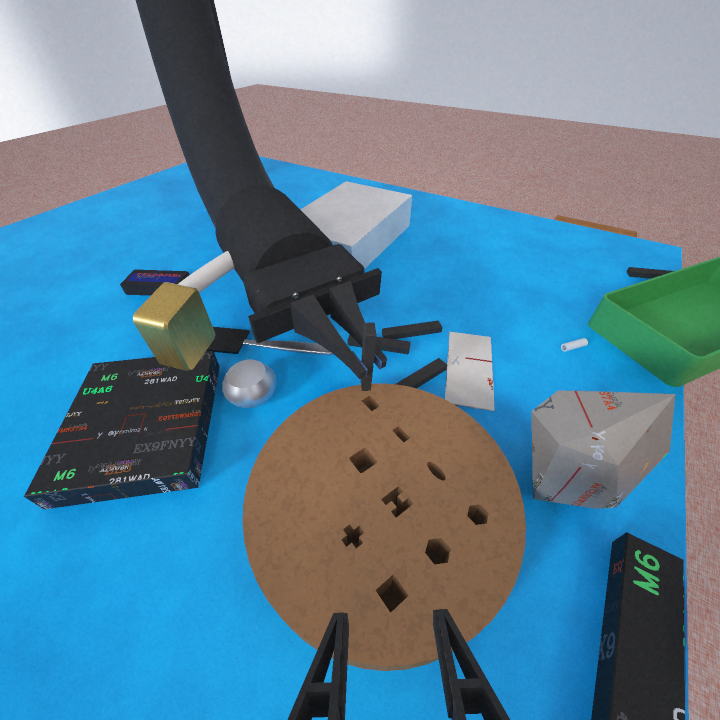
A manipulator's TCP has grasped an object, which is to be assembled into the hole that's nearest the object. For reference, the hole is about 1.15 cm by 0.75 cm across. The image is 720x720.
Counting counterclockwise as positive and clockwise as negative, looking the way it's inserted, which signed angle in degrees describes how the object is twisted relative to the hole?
-31°

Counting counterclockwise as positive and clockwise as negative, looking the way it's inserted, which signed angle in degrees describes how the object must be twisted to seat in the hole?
31°

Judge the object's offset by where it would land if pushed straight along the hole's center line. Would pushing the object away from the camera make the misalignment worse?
Yes

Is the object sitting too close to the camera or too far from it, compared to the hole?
Too far

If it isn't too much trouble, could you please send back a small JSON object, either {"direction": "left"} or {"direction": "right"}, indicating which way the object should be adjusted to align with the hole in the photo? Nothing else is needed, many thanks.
{"direction": "right"}

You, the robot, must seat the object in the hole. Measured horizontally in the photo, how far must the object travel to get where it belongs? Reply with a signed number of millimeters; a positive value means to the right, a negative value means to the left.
+3.8 mm

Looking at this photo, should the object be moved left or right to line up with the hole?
It should be moved right.

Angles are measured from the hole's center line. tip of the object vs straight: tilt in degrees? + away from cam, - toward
+5°

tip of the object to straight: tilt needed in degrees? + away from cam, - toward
-5°

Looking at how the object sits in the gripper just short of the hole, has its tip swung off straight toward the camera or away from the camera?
Its tip has swung 5° away from the camera.

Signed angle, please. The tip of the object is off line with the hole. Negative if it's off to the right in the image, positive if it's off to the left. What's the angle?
3°

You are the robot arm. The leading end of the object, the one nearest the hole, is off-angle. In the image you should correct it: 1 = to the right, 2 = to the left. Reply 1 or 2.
1

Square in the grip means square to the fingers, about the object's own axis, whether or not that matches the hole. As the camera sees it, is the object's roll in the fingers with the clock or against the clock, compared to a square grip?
with the clock

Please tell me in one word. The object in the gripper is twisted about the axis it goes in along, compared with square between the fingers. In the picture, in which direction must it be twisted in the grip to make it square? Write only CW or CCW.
CCW

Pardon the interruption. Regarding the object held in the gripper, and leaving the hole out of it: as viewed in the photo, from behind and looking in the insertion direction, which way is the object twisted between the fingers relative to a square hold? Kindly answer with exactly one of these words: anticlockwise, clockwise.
clockwise
